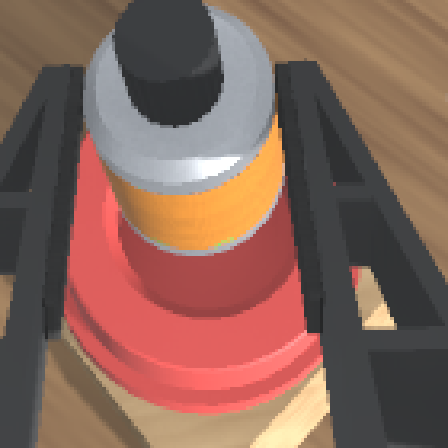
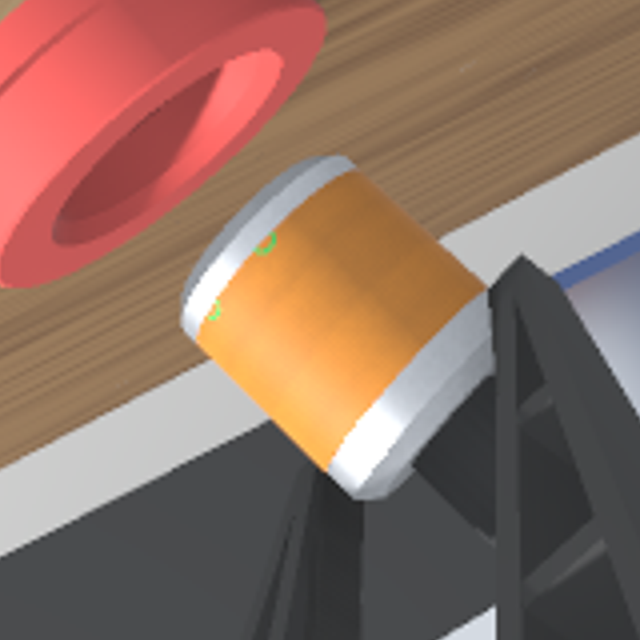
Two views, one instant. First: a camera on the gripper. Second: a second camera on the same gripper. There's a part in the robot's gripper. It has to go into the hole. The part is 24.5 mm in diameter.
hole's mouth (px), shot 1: [206, 209]
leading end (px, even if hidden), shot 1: [199, 173]
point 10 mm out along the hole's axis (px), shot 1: [207, 183]
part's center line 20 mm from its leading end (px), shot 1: [183, 111]
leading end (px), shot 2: [253, 230]
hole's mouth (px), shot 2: [171, 149]
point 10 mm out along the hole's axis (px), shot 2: [229, 218]
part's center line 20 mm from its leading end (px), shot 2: [390, 360]
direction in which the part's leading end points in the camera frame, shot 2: [-0.74, -0.63, 0.26]
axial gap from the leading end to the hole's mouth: 0.013 m
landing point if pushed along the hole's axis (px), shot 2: [179, 142]
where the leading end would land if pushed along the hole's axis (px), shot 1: [199, 207]
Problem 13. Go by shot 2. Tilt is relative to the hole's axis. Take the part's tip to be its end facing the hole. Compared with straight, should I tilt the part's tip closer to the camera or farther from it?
Closer to the camera.
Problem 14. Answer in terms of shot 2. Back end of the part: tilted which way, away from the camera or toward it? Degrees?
Toward the camera, 3°
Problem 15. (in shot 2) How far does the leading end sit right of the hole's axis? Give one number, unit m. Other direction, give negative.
0.001
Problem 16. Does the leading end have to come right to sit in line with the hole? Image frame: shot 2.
no
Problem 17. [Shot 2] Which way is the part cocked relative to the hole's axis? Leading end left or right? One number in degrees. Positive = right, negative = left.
-6
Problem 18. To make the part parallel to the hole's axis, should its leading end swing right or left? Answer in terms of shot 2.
right
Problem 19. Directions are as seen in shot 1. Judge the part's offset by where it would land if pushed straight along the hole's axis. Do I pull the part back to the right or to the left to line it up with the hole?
right
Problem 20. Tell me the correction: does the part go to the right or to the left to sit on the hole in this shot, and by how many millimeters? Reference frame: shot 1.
To the right, 1 millimeter
